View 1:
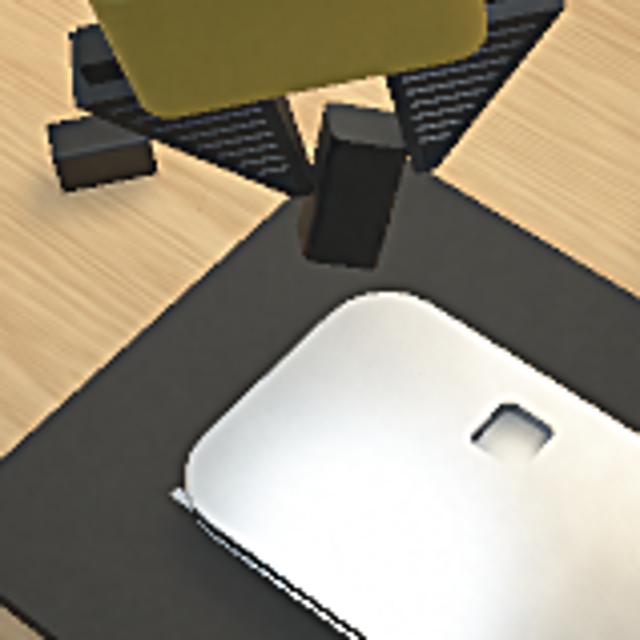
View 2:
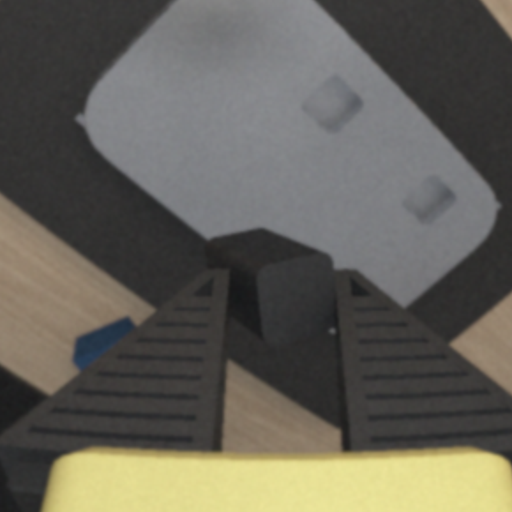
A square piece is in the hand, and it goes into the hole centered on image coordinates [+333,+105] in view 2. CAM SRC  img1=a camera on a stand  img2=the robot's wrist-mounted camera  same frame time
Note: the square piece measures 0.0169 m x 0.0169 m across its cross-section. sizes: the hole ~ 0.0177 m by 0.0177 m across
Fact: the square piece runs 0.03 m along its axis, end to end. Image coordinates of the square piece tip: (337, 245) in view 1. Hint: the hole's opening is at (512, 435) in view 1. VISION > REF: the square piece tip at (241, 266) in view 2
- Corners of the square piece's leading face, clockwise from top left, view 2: (203, 238), (270, 225), (277, 292), (212, 308)
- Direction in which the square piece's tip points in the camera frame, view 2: [-0.43, -0.07, 0.90]
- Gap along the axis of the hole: 90.9 mm
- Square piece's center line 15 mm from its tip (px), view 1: (351, 186)
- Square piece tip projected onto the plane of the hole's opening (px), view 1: (366, 465)
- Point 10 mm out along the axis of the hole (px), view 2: (338, 115)
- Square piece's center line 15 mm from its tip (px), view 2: (267, 281)
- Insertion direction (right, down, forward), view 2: [-0.13, -0.42, 0.90]

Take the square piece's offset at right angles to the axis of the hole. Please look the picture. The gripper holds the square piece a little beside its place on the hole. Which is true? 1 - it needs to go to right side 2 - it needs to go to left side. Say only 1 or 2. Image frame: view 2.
1

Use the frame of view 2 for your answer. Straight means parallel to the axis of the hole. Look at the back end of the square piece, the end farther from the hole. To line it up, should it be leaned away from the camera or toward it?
Away
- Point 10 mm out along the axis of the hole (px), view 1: (512, 414)

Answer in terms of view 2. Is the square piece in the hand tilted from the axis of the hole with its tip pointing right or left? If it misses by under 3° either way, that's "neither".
Left

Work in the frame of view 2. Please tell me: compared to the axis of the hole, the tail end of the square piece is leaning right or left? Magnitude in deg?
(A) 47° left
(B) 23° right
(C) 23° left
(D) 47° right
B
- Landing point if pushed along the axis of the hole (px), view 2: (221, 120)
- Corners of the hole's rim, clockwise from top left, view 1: (507, 397), (559, 430), (518, 474), (465, 440)

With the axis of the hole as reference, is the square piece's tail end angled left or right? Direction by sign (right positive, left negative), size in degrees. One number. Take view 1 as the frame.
17

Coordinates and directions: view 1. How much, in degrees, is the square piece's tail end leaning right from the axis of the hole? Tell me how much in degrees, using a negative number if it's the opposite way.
17
